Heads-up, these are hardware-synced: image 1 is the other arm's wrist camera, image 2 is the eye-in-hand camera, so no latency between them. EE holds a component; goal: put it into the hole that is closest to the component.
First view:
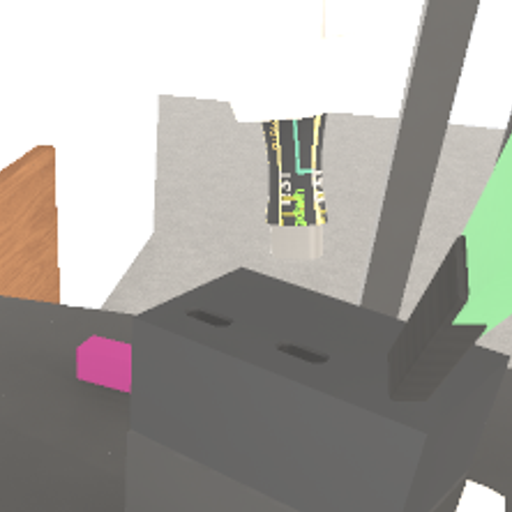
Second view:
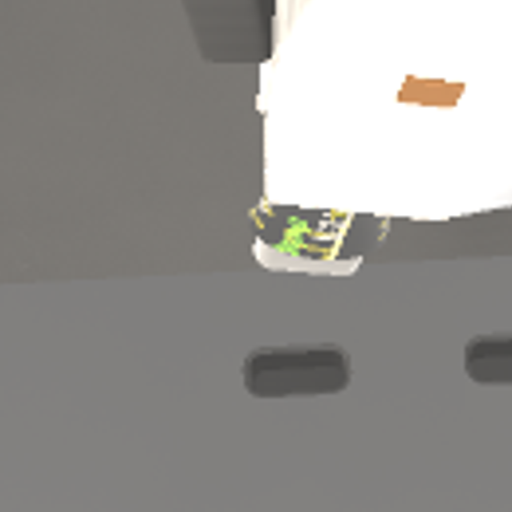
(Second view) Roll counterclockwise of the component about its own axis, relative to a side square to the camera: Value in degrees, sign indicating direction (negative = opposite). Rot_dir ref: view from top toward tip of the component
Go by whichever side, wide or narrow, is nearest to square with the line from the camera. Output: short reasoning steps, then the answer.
Across its tip, its midline runs from (256, 248) to (355, 258)
Square to the camera, that would run from (260, 232) to (351, 273)
So it's rolled about 21° counterclockwise
Answer: 21

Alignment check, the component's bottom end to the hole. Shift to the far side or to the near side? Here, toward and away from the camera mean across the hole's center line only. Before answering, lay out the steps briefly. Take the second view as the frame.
The second view: tip at (306, 253), hole at (297, 370)
The first view: tip at (297, 256), hole at (302, 351)
Let g be the gap along the axis, d the offset away from the second view's camera, and s the offset to the right in the second view
s ≈ 2.6 mm
In the second view it looks 11.3 mm out along the axis: 0.33 g + 0.94 d - 0.02 s = 11.3
In the first view it looks 17.3 mm out along the axis: 0.9 g - 0.39 d + 0.16 s = 17.3
Solving: g = 20.8 mm, d = 4.8 mm
Answer: Near side

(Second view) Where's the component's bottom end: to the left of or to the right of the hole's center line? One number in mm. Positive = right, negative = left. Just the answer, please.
2.6

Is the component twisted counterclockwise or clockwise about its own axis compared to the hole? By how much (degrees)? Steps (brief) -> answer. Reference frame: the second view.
Across its tip, its midline runs from (256, 248) to (355, 258)
Matched to the hole, that would run from (256, 251) to (355, 255)
So it's rolled about 4° clockwise
Answer: Clockwise, 4°

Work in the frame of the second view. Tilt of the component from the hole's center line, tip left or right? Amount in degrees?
Left, 13°
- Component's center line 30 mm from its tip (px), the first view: (291, 73)
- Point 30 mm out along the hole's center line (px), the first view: (328, 202)
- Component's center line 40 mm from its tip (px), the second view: (404, 34)
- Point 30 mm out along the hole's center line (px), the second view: (280, 263)
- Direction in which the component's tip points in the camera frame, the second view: [-0.23, 0.33, 0.91]
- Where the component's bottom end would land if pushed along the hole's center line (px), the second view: (314, 327)
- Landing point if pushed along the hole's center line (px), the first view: (280, 356)

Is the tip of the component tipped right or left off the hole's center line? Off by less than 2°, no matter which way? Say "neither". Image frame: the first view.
Right

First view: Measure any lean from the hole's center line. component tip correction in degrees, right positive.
-11

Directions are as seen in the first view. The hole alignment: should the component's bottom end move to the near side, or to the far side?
Far side

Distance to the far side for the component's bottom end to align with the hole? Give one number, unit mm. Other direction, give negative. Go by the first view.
3.4
